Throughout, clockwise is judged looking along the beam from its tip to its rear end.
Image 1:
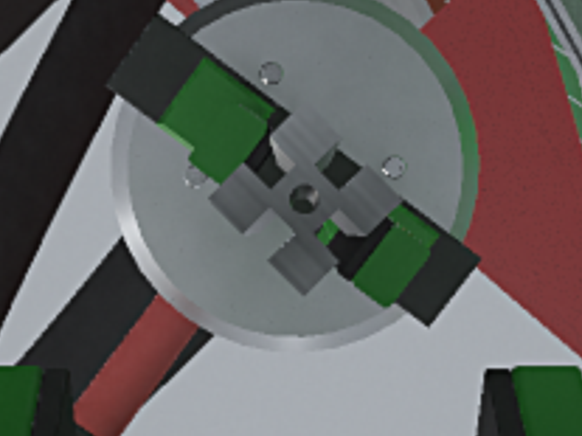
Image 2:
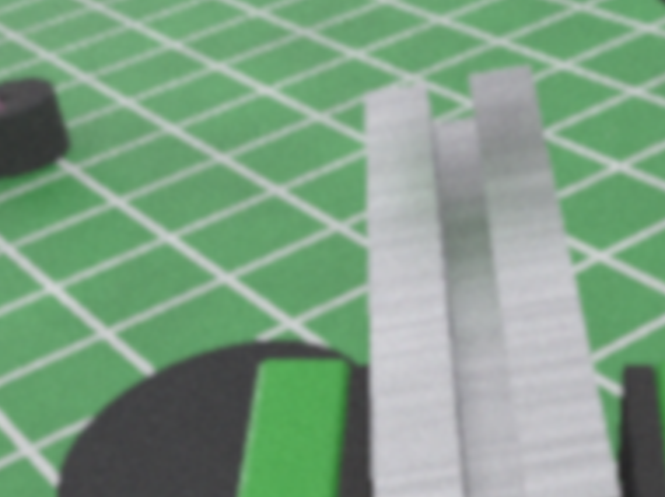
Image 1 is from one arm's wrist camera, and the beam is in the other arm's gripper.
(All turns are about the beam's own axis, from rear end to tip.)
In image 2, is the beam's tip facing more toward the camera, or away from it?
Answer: away
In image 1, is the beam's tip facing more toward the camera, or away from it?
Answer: toward
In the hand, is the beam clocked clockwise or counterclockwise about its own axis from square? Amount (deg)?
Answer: clockwise, 9°
